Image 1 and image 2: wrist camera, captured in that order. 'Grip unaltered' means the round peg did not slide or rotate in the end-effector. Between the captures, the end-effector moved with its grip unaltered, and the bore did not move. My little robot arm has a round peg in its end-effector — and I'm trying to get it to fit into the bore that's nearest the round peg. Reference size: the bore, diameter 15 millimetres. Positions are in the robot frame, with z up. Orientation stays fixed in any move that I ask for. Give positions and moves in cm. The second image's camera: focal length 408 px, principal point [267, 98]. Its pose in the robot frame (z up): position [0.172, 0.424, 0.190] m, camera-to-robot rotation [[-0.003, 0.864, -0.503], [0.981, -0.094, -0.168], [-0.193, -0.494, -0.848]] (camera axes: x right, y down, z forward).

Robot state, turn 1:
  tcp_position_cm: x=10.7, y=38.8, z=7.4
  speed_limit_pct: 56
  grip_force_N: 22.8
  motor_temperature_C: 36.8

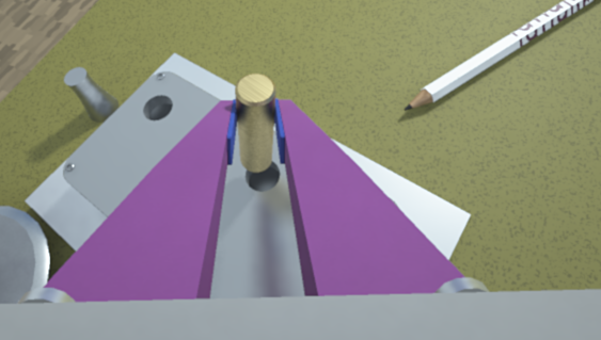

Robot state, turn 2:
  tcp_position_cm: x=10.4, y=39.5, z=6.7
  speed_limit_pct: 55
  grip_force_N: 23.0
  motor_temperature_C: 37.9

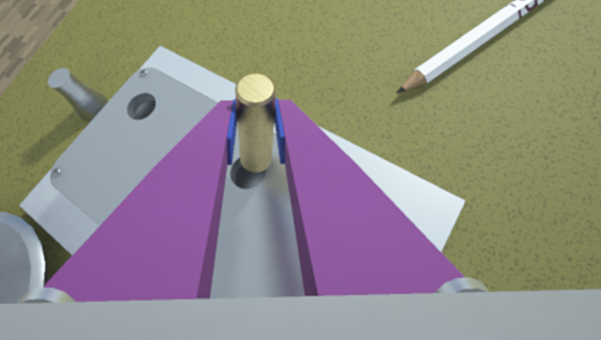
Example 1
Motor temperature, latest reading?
37.9 C
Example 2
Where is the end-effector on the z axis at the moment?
6.7
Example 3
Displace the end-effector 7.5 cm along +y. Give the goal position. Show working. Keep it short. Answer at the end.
Now at x=10.4, y=39.5, z=6.7
Move by x=0.0, y=7.5, z=0.0
x: 10.4 + 0.0 = 10.4
y: 39.5 + 7.5 = 47.0
z: 6.7 + 0.0 = 6.7
Answer: x=10.4, y=47.0, z=6.7
